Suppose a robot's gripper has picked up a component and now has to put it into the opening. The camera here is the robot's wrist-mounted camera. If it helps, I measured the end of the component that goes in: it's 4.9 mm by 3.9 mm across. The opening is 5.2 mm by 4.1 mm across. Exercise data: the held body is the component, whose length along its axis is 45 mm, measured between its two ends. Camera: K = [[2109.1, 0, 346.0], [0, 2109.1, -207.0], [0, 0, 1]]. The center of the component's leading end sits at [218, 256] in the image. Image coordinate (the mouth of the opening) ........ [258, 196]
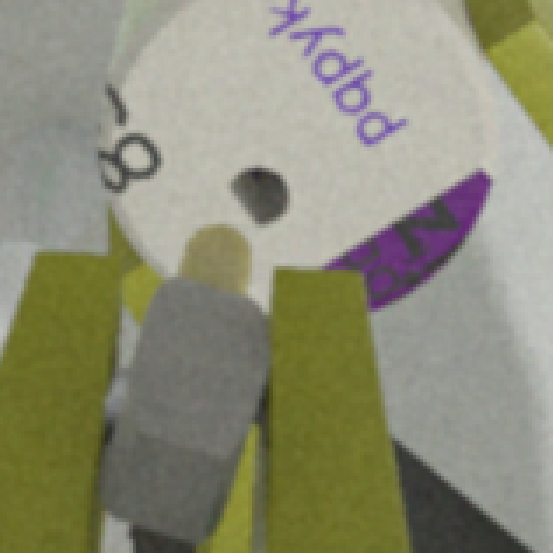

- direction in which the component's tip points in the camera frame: [-0.01, -0.04, 1.00]
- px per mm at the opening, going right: 12.3
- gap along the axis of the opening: 21.0 mm
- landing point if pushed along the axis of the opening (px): [228, 139]
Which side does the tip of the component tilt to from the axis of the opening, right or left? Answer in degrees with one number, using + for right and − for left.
2
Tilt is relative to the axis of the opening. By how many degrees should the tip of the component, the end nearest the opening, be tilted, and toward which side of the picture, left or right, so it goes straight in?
2° to the left
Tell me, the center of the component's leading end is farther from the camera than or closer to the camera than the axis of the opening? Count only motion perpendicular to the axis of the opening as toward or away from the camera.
closer
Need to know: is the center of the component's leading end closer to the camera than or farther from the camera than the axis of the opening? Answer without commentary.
closer
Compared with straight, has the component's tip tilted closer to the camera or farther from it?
Farther from the camera.
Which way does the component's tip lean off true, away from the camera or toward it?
Away
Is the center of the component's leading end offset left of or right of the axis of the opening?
left
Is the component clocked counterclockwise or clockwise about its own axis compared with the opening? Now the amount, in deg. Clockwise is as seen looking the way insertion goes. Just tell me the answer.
counterclockwise, 39°
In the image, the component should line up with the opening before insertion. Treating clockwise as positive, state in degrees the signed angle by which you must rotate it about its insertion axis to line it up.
+39°
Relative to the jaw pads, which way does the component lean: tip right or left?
right
